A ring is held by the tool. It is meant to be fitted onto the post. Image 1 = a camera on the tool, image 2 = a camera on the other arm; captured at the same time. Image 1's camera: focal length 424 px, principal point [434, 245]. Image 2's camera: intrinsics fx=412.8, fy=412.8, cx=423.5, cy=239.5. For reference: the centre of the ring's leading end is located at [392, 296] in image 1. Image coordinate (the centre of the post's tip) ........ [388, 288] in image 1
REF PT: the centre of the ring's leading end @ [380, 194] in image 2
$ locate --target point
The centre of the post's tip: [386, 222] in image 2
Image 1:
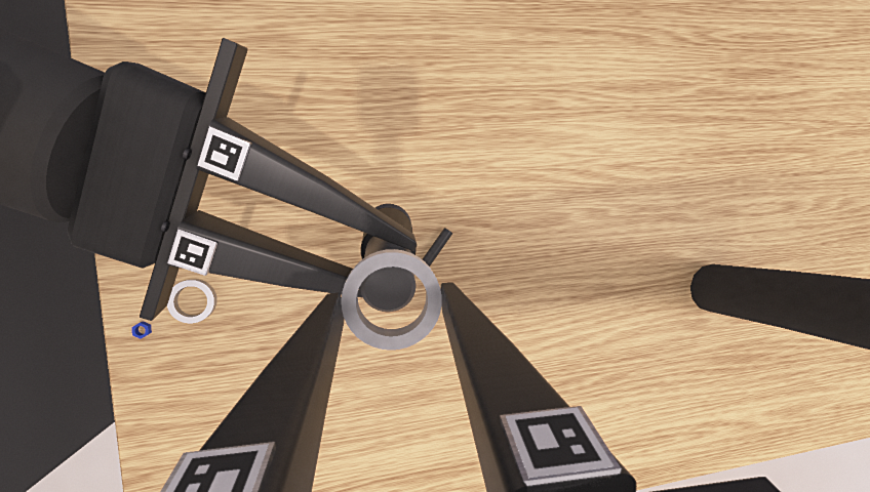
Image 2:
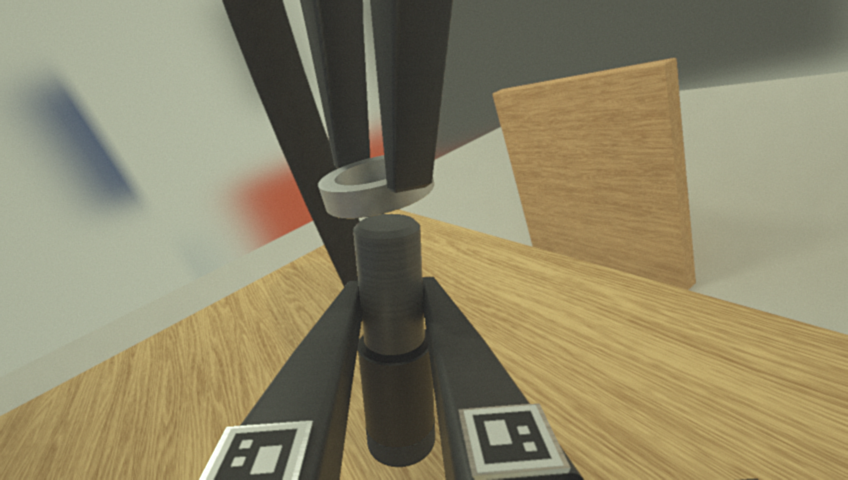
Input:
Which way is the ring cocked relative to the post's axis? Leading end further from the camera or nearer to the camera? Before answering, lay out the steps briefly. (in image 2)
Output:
If it were straight, the ring would be seen about 76° from end-on
It's seen about 72° from end-on
Its rear end leans 76 - 72 = 4° nearer to the camera, so its leading end points further from the camera
Answer: Further
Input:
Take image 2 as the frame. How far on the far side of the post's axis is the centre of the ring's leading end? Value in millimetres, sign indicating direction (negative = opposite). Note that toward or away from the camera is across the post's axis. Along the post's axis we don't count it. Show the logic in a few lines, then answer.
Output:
Image 2: leading end at [380, 194], post at [386, 222]
Image 1: leading end at [392, 296], post at [388, 288]
Let g be the gap along the axis, d the offset away from image 2's camera, and s the offset to the right in image 2
s ≈ -1.5 mm
In image 2 it looks 9.7 mm out along the axis: 0.95 g + 0.31 d = 9.7
In image 1 it looks 1.6 mm across the axis (right is positive): 0.94 d - 0.35 s = 1.6
Solving: g = 9.8 mm, d = 1.1 mm
Answer: +1.1
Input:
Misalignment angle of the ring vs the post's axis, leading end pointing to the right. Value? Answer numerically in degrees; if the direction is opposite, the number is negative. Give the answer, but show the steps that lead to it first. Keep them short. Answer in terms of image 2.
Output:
Leading end at [380, 194]
10 mm back along its center line: [373, 167]
If it were straight, that would be at [378, 166]
The difference has a component of 5.1 px to the left
At about 2.92 px/mm, that's 5.1 / 2.92 = 1.7 mm
Its rear end leans asin(1.7 / 10) = 10° that way, so its leading end points to the right
Answer: +10
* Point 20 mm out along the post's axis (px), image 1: [388, 309]
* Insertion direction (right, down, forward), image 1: [-0.10, -0.31, 0.94]
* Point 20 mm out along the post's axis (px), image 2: [382, 166]
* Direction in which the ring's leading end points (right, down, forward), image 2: [0.20, 0.88, 0.43]
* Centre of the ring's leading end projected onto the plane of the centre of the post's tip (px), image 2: [382, 221]
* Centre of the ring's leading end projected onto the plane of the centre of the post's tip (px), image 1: [391, 286]
